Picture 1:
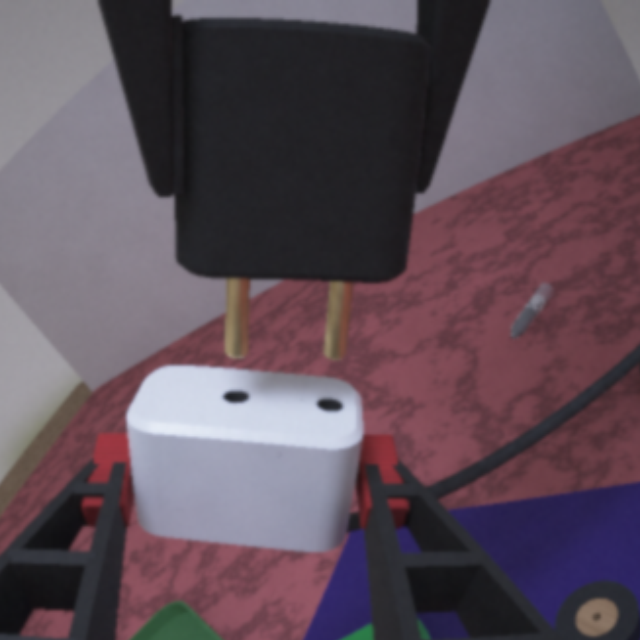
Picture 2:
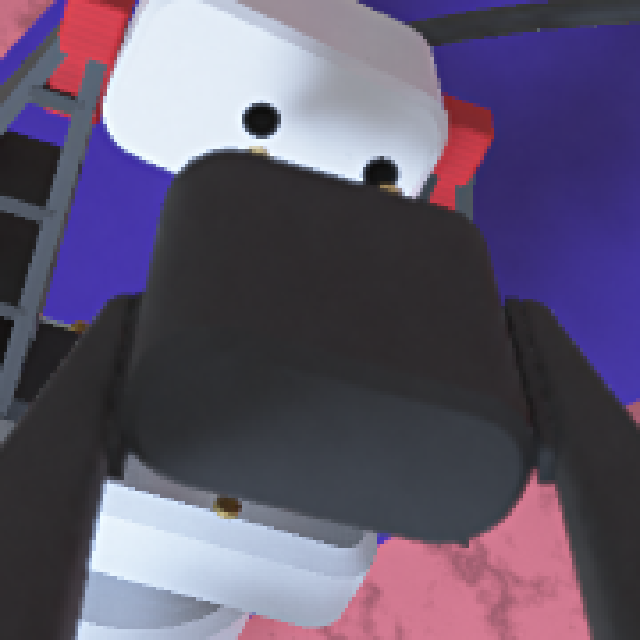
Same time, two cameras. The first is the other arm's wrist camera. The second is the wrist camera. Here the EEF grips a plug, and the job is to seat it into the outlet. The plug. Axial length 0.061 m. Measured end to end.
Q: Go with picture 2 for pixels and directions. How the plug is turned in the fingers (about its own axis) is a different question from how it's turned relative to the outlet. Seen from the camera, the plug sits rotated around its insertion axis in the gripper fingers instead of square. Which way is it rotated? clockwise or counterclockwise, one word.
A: clockwise
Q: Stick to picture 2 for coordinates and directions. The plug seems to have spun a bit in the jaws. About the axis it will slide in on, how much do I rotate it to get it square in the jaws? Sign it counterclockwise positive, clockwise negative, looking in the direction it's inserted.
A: 17°
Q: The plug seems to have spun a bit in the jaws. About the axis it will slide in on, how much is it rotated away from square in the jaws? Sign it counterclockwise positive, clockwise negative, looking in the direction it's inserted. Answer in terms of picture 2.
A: -17°
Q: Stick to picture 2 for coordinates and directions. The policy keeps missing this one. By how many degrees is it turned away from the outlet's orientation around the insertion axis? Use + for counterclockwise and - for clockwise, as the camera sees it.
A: 9°
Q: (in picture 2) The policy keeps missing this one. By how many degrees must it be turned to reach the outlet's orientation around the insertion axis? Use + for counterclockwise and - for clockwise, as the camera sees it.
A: -9°
